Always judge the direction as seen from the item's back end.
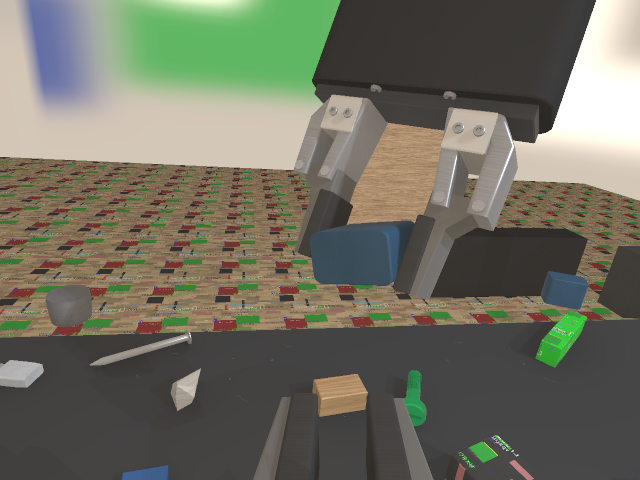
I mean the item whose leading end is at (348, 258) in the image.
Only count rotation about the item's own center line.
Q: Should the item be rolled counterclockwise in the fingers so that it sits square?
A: yes
